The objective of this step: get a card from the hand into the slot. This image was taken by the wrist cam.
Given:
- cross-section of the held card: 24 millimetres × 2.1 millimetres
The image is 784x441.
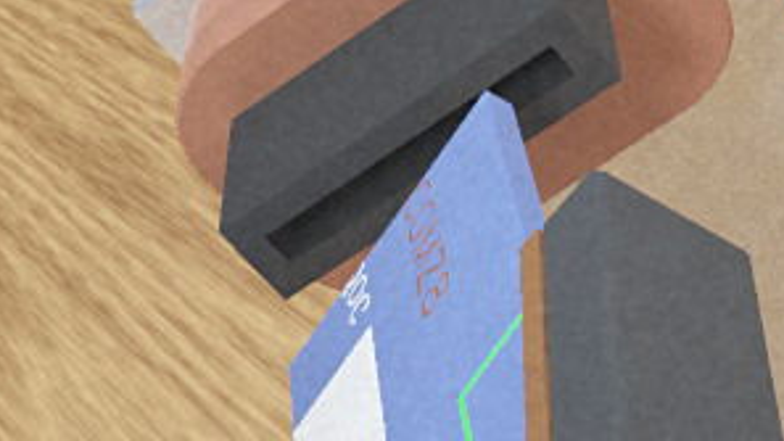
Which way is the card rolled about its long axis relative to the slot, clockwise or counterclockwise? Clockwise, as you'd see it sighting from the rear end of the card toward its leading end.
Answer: Counterclockwise
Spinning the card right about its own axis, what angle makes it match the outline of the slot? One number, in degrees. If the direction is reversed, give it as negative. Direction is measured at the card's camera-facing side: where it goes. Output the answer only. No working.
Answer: 18.5
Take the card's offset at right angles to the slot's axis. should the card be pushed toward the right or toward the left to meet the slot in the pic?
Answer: toward the right
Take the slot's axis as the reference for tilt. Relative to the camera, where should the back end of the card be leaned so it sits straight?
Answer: Away from the camera
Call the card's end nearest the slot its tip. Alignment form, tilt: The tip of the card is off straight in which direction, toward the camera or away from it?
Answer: The tip is off straight by 5.1° away from the camera.
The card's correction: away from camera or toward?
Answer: Toward the camera.
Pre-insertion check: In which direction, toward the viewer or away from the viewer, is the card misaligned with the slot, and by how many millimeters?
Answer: Away from the viewer, 2.9 mm
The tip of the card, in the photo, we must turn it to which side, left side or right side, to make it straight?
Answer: right
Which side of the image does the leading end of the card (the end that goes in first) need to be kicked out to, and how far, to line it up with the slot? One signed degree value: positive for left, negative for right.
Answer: -4.7°
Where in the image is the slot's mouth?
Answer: (418, 156)
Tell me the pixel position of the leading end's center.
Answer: (398, 235)
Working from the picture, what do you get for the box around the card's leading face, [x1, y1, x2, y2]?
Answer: [289, 88, 511, 377]
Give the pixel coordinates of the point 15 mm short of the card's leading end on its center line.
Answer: (420, 369)
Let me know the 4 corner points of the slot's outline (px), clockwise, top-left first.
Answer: (264, 236), (550, 45), (576, 74), (290, 263)
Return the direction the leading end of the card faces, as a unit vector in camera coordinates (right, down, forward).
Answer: [-0.12, -0.28, 0.95]
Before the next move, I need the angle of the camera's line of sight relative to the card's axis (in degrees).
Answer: 31.9
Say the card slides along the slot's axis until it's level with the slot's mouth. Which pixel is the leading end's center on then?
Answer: (398, 192)
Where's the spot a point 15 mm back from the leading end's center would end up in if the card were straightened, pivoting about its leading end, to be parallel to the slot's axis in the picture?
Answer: (400, 389)
